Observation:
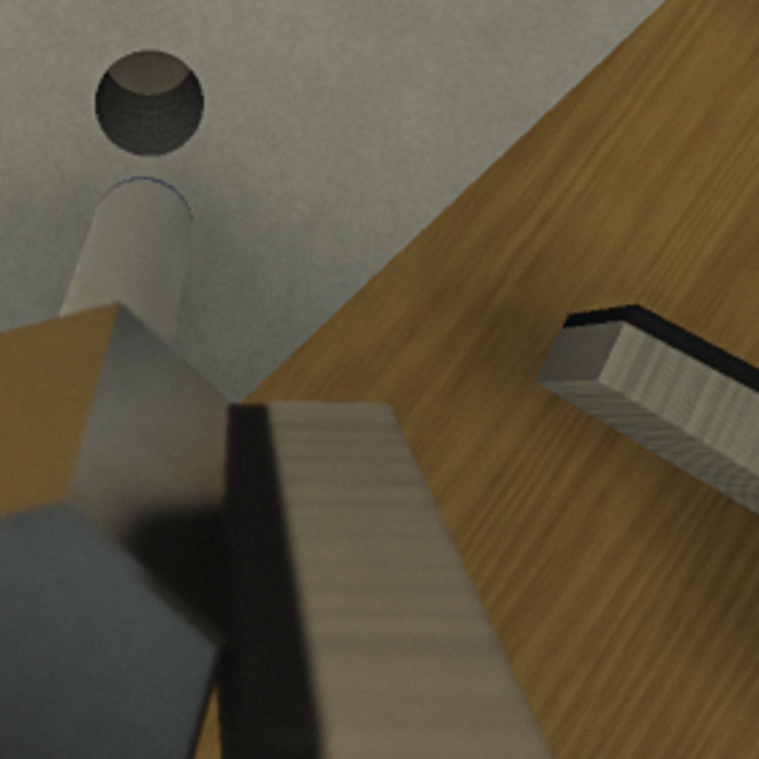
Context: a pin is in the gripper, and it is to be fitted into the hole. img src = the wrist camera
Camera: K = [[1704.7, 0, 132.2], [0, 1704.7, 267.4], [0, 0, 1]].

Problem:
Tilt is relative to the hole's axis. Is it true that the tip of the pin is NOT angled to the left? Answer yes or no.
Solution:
yes
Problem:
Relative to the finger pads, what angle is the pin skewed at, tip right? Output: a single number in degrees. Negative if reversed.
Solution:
4
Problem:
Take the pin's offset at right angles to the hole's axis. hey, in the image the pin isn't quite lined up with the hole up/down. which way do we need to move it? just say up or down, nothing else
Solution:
up
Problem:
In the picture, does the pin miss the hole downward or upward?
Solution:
It misses downward in the picture.
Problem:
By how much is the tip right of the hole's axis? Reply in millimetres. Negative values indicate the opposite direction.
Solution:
-1
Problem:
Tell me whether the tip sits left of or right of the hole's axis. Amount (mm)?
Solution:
Left, 1 mm
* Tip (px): (143, 224)
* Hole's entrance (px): (149, 104)
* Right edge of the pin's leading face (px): (192, 225)
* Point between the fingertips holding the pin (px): (48, 546)
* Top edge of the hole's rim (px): (149, 50)
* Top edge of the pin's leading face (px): (143, 177)
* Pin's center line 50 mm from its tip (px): (86, 439)
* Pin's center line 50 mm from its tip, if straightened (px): (142, 441)
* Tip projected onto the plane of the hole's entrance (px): (143, 150)
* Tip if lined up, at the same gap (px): (149, 171)
